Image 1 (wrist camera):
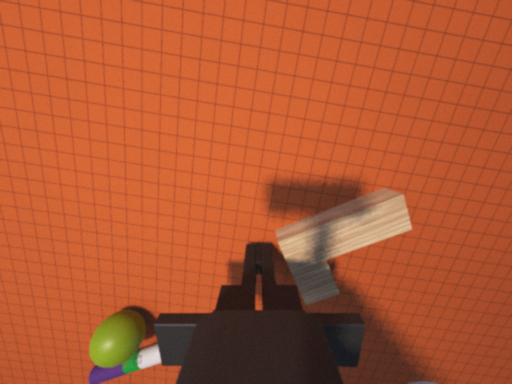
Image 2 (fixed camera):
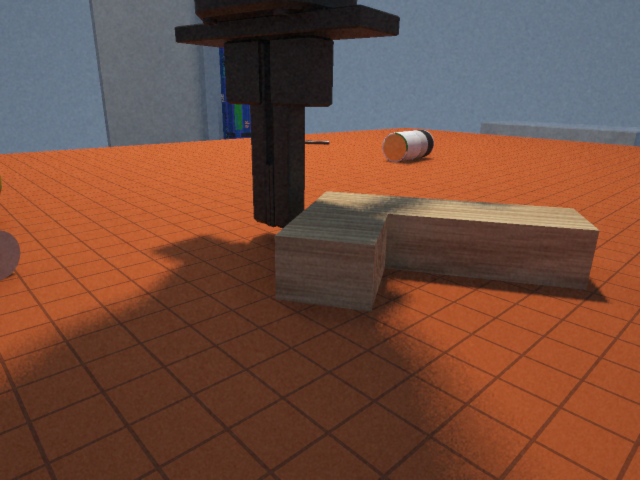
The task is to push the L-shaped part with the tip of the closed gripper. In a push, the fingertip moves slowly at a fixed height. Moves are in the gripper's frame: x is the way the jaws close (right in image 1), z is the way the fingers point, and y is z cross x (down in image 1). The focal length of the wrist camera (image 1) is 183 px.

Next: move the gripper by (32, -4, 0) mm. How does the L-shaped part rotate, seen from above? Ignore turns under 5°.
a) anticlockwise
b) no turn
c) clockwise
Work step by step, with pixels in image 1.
The push goes from (258, 248) to (297, 243).
In image 1, it goes mostly right.
The center of mass is at (330, 242).
The push's line passes through the center of mass.
Pushing right, through the center of mass, slides it with almost no turn.
Answer: b

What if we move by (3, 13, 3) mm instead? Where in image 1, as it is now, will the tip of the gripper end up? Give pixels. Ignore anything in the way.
(261, 259)
